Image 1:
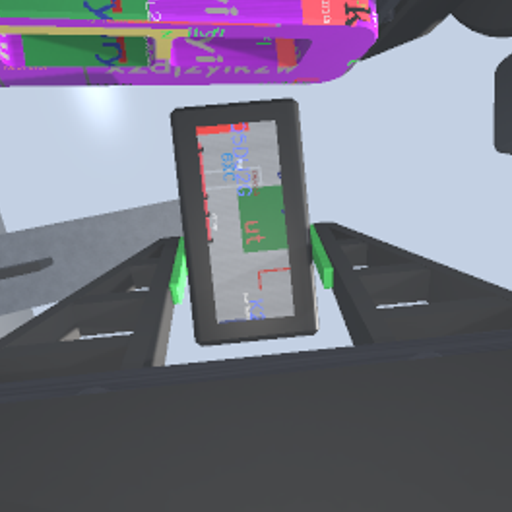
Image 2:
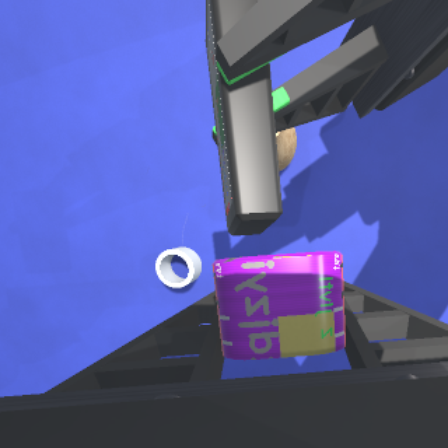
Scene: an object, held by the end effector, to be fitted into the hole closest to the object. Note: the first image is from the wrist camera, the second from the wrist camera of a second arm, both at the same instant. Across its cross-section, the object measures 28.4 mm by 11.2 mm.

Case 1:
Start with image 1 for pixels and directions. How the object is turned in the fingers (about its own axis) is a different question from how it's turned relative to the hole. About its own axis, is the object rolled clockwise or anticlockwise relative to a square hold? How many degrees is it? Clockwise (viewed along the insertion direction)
0 degrees
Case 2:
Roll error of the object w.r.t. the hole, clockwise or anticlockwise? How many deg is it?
anticlockwise, 13 degrees
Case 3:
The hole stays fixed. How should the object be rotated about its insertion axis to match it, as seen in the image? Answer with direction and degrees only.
clockwise 13 degrees
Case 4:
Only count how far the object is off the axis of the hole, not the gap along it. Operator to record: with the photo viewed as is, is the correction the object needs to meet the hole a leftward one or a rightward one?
Rightward
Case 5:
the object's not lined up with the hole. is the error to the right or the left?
to the left
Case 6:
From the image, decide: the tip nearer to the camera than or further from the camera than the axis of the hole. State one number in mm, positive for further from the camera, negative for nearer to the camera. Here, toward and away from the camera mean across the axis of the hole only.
7.6
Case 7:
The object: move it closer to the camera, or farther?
Closer
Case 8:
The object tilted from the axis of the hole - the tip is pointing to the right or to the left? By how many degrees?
right, 1 degree
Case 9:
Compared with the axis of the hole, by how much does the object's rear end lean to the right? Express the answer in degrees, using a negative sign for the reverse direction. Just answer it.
-1
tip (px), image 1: [234, 109]
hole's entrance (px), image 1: [240, 53]
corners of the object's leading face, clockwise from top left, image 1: [174, 107], [292, 97], [289, 111], [180, 121]
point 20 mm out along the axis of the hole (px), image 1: [252, 148]
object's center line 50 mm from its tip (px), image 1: [256, 326]
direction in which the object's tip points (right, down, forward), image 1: [-0.10, -0.99, -0.06]
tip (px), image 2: [252, 228]
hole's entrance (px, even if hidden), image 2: [284, 259]
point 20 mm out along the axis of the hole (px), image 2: [279, 180]
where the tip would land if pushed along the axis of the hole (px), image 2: [255, 261]
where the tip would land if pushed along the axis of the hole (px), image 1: [229, 71]
